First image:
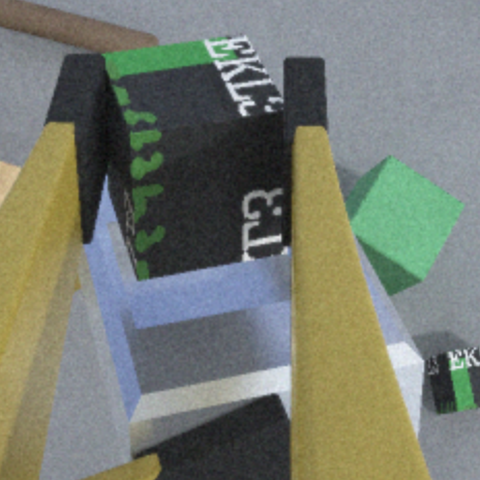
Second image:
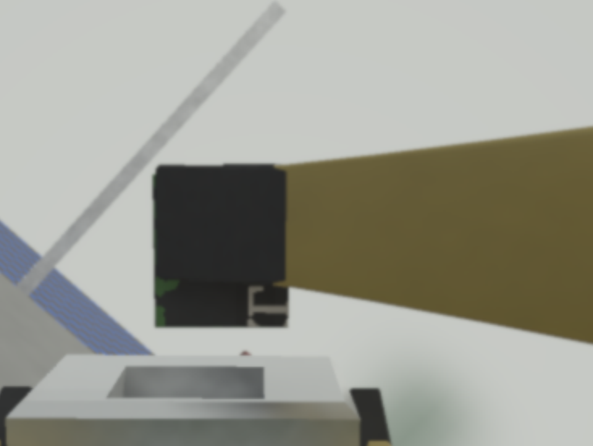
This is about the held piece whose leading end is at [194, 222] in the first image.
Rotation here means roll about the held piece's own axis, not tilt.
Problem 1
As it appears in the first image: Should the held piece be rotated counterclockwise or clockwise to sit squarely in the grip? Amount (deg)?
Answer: clockwise, 18°
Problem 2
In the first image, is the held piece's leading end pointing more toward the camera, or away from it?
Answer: away
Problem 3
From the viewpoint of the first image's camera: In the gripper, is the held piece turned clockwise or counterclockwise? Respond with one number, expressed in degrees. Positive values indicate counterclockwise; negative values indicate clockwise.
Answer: +18
